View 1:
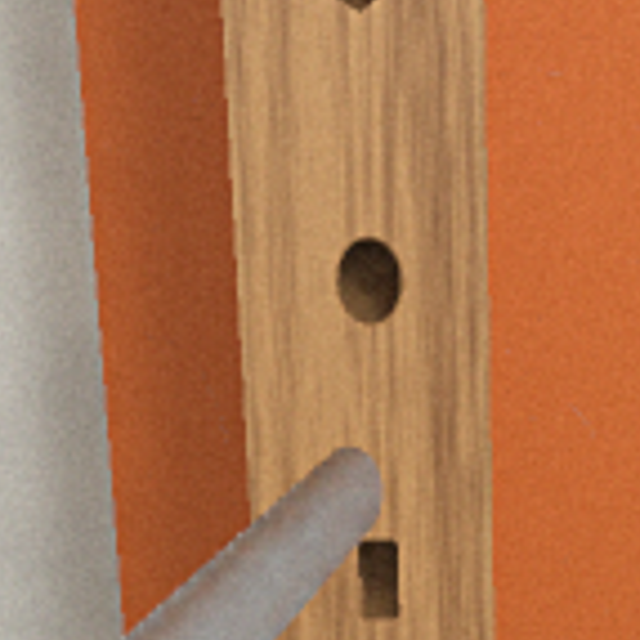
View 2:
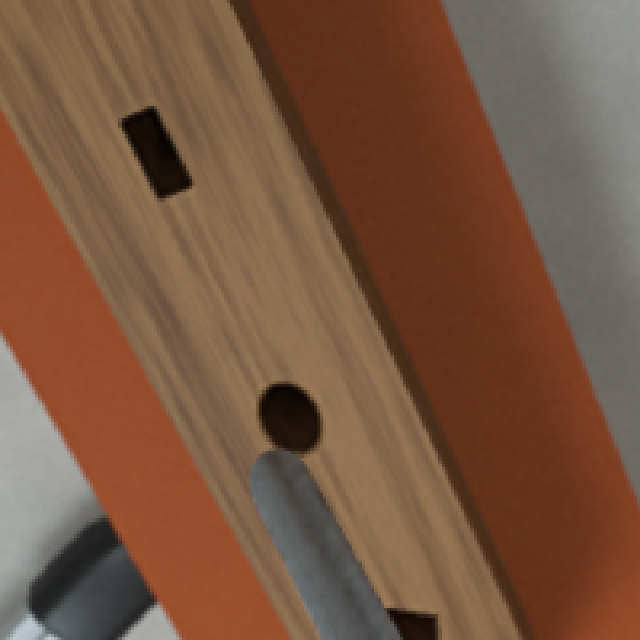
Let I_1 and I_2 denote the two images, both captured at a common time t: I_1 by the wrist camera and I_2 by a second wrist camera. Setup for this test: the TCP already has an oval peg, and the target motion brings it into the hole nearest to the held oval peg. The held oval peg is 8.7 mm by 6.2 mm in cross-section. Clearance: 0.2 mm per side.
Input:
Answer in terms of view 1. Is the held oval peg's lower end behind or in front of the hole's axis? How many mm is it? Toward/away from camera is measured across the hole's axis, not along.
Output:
9.6 mm behind
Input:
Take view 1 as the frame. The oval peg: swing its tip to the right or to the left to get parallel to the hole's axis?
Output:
Left
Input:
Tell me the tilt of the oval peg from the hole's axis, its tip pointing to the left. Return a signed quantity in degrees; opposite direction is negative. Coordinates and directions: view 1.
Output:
-10
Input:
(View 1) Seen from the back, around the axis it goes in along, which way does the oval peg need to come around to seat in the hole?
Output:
Counterclockwise
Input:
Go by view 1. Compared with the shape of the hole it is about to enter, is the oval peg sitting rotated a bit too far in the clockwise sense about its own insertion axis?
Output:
Yes
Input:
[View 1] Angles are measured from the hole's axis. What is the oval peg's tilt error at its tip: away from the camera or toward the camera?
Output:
The tip is off by 8° away from the camera.
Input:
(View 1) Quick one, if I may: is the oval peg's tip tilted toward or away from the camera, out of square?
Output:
Away
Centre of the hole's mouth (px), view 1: (368, 282)
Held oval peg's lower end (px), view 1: (348, 494)
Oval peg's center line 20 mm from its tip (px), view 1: (301, 542)
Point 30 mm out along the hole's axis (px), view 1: (357, 368)
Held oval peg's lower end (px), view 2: (282, 487)
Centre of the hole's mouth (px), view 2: (290, 419)
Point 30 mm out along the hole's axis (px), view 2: (310, 539)
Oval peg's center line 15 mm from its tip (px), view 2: (325, 570)
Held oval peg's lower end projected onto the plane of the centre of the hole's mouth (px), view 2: (261, 343)
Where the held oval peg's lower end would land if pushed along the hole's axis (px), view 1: (362, 372)
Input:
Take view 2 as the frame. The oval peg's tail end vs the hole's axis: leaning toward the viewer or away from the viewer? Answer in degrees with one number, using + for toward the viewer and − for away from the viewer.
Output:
-6
